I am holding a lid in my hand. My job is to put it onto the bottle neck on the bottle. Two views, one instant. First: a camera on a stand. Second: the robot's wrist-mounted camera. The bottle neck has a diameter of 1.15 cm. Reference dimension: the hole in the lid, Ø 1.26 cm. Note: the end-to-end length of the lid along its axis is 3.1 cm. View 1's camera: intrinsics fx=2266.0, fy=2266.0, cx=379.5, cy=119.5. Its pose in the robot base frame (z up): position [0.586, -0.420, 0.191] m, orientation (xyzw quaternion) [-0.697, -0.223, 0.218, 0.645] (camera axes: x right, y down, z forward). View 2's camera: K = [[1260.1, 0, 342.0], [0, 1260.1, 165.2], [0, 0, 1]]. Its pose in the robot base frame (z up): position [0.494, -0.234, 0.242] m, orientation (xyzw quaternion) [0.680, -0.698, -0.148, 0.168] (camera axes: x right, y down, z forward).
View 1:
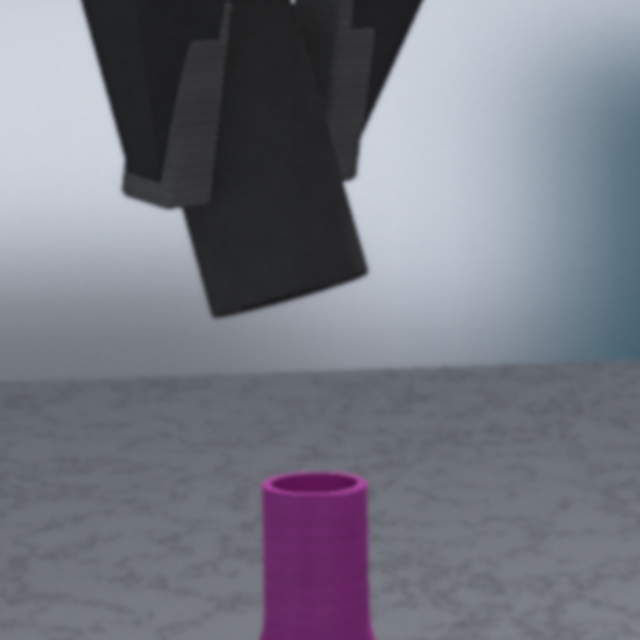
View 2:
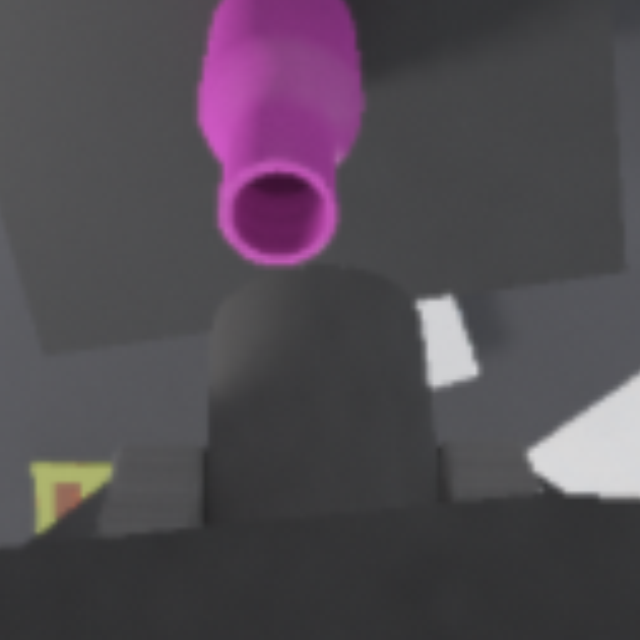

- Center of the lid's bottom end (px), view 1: (291, 296)
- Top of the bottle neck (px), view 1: (314, 483)
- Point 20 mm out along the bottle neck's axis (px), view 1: (311, 299)
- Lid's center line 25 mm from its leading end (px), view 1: (228, 72)
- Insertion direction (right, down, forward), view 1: [0.02, 1.00, 0.07]
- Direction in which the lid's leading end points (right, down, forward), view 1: [0.28, 0.95, -0.12]
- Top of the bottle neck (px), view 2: (278, 214)
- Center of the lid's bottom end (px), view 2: (318, 331)
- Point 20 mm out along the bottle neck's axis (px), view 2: (275, 328)
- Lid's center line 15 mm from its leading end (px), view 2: (323, 492)
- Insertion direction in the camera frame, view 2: [-0.03, -0.43, 0.90]
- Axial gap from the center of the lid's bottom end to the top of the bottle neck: 20.8 mm
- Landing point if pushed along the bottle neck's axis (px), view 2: (314, 213)
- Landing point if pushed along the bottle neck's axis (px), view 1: (294, 489)

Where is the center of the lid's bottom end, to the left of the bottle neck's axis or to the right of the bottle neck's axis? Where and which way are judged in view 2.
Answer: Right

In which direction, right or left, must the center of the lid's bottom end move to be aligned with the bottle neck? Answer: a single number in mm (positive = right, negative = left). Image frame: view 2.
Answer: -3.5

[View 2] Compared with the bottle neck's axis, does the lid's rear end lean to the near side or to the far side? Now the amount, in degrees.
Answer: Far side, 19 deg

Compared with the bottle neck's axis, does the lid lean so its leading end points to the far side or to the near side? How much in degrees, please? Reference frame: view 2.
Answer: Near side, 19 deg

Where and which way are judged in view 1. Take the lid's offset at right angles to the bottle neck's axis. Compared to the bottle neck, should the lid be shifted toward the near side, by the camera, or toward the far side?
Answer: Toward the far side, 2.8 mm.

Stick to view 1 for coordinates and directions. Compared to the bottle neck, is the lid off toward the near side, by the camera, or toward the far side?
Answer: Toward the near side, 2.8 mm.
